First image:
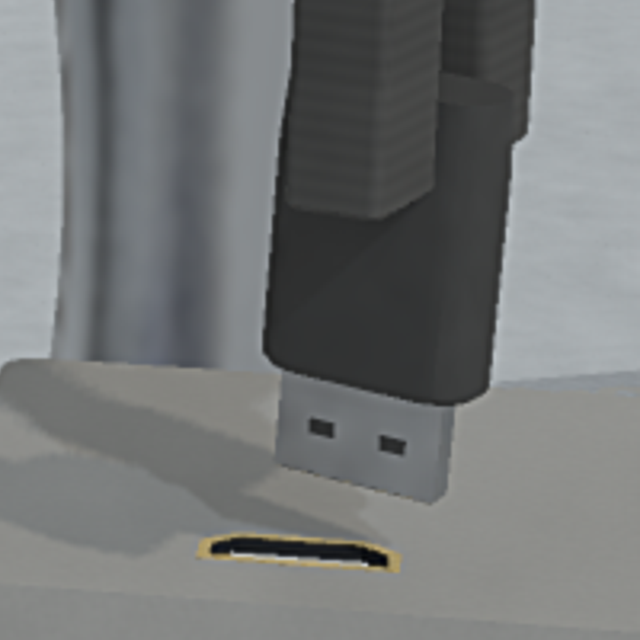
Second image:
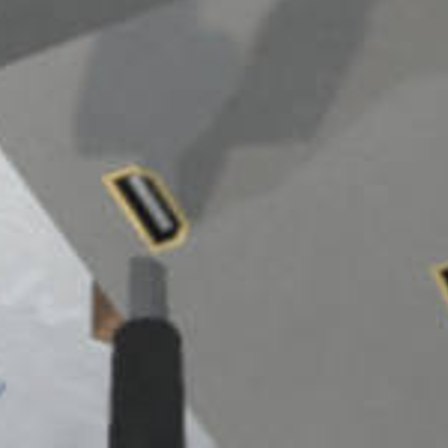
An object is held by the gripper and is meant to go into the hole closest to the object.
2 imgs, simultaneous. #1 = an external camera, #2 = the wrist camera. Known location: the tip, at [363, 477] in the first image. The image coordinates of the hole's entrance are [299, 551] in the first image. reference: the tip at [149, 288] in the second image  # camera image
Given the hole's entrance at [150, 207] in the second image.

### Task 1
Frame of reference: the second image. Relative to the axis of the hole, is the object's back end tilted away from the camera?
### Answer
Yes
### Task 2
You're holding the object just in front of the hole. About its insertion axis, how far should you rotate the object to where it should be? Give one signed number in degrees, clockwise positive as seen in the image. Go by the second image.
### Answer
-22°
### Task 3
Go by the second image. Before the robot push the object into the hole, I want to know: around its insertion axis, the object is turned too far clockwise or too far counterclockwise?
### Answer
Too far clockwise
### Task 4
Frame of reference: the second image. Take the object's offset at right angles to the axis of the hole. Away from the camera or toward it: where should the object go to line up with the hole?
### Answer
Toward it
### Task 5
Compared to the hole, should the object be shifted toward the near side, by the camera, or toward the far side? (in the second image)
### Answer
Toward the near side, 6 mm.
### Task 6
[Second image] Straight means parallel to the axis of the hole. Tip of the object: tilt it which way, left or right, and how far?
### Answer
2° to the left
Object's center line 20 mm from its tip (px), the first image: [385, 245]
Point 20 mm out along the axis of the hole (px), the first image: [310, 319]
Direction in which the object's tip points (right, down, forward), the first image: [-0.03, 0.95, 0.31]
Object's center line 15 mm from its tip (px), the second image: [148, 412]
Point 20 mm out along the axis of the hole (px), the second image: [155, 353]
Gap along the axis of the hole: 8 mm
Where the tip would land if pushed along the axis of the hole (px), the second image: [148, 236]
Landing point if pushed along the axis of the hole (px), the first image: [359, 566]
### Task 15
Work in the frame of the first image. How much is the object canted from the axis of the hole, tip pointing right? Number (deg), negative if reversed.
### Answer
-2
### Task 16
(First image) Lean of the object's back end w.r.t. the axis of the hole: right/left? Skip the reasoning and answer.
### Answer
Right
